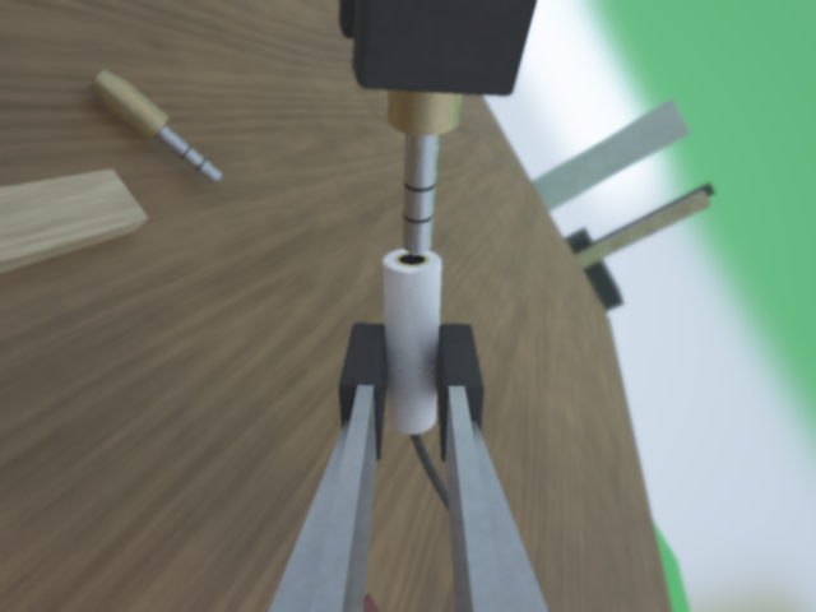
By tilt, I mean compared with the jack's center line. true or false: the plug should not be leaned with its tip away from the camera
true
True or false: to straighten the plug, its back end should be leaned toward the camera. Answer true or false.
false
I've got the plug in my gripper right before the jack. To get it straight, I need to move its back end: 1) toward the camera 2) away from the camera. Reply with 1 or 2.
2
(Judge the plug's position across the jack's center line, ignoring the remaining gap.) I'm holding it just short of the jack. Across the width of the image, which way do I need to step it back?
To the left.
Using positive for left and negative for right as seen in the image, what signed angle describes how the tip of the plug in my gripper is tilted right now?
2°
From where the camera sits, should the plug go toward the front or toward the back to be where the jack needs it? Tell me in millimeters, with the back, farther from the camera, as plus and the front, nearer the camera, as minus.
+15 mm
